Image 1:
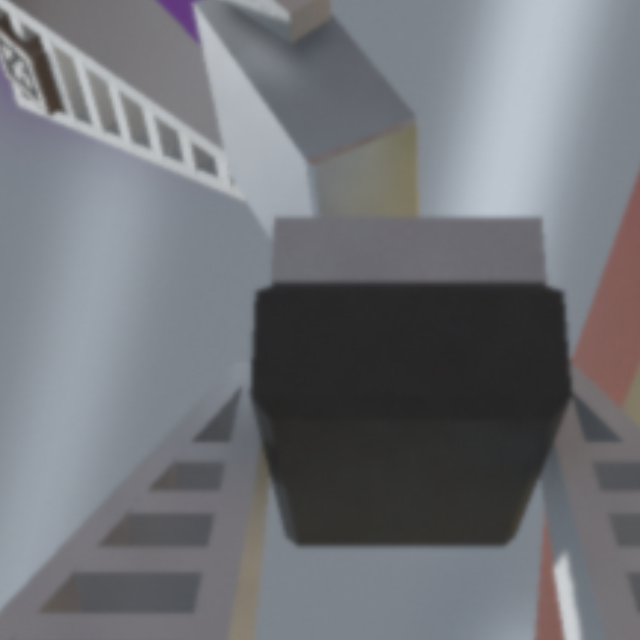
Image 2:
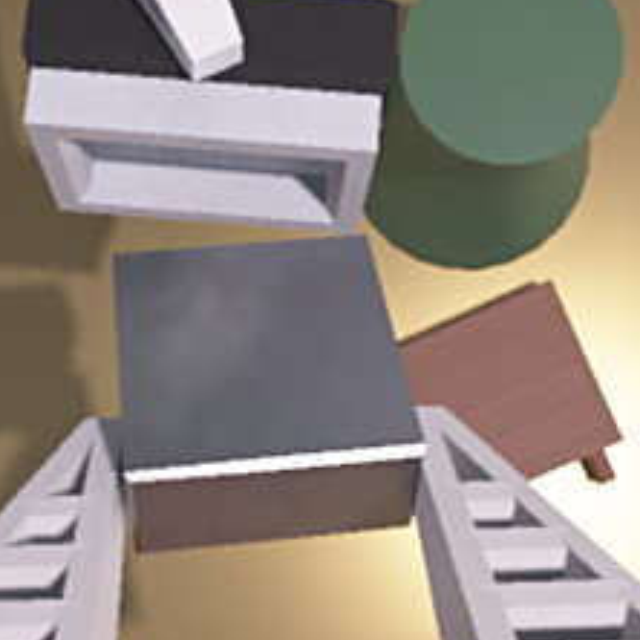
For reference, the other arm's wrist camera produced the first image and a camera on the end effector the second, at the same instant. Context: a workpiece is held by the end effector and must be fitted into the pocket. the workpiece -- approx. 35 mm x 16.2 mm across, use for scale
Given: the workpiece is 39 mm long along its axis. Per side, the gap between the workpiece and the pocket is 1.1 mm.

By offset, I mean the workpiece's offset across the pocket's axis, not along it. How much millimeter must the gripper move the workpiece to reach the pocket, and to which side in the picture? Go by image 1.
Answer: 4.3 mm to the right
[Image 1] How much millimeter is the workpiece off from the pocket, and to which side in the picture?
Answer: 4.3 mm to the left
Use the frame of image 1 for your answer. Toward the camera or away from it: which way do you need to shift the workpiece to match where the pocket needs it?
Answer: Toward
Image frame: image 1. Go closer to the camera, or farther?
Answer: Closer.
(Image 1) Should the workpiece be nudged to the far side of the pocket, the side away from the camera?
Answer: No
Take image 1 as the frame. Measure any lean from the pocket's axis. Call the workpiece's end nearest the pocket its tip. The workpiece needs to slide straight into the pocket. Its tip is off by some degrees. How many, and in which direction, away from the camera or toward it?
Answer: 12.0 degrees, toward the camera.
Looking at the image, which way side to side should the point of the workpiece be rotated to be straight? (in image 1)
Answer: Left
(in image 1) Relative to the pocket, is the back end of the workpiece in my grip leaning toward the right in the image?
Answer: No
